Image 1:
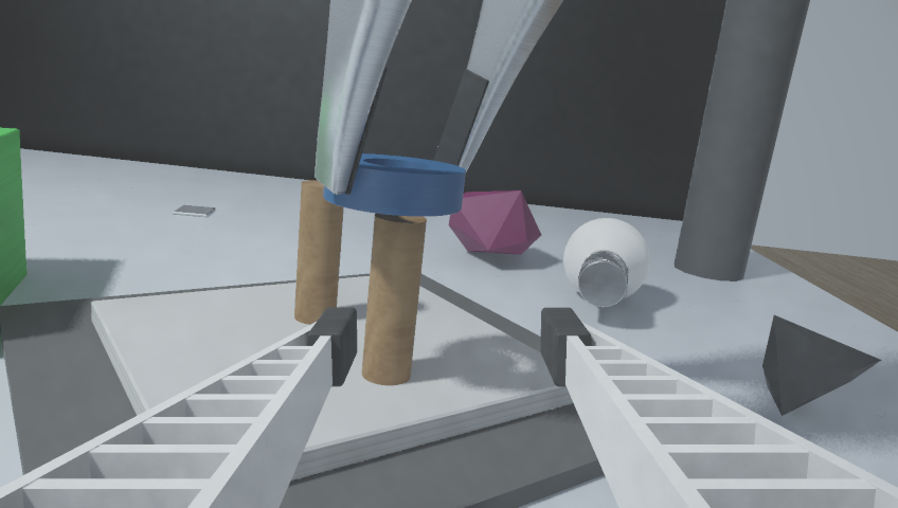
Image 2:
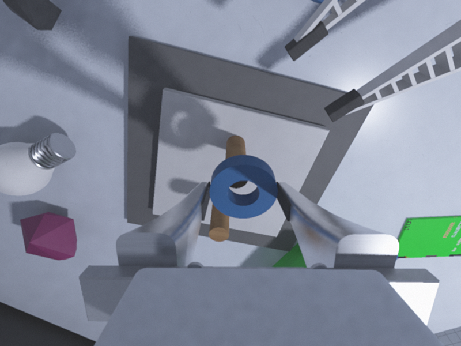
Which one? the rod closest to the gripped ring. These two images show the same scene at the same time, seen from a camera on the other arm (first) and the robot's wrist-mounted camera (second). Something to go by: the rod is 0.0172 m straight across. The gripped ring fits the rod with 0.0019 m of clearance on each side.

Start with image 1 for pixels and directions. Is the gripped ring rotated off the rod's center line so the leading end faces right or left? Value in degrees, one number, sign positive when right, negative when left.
0

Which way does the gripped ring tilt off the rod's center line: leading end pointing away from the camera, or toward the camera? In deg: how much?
toward, 1°

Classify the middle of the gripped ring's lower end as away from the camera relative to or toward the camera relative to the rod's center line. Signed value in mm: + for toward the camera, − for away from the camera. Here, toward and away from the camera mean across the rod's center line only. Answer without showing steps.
3.5

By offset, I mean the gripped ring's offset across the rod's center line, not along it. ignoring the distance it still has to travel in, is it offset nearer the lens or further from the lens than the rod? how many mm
nearer the lens, 3.5 mm
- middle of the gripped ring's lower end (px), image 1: (393, 202)
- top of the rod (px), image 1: (400, 217)
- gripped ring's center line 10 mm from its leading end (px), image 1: (395, 171)
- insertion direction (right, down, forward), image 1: [-0.11, 0.96, 0.25]
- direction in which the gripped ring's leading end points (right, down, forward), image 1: [-0.10, 0.97, 0.24]
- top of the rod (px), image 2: (236, 178)
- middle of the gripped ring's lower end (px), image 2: (242, 182)
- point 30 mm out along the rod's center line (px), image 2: (236, 206)
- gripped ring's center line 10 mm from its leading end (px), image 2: (243, 191)
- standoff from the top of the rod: 5.3 mm
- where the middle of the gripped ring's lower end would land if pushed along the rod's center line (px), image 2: (242, 178)
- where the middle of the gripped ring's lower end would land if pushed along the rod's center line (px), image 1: (391, 218)
